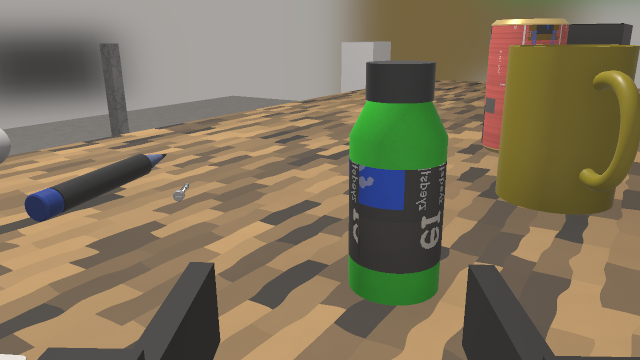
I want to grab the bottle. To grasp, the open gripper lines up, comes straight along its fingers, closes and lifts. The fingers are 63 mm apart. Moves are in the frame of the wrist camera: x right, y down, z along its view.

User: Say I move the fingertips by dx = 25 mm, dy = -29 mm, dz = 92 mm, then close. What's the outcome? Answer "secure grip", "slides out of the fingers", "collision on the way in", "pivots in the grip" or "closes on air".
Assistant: secure grip

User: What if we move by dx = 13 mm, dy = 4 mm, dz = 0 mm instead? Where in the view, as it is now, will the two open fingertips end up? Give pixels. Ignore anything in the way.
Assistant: (266, 315) and (513, 318)

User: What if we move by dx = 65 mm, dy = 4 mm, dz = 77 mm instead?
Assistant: (411, 264) and (565, 265)

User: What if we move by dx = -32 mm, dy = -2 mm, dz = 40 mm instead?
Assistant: (150, 266) and (334, 268)

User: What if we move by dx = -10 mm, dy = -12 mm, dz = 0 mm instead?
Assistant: (180, 253) and (425, 255)

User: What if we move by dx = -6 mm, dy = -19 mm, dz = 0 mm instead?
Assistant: (194, 227) and (440, 228)

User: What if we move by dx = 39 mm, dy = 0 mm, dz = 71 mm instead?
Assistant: (350, 257) and (507, 258)

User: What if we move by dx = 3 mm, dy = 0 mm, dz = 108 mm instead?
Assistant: (271, 244) and (402, 245)
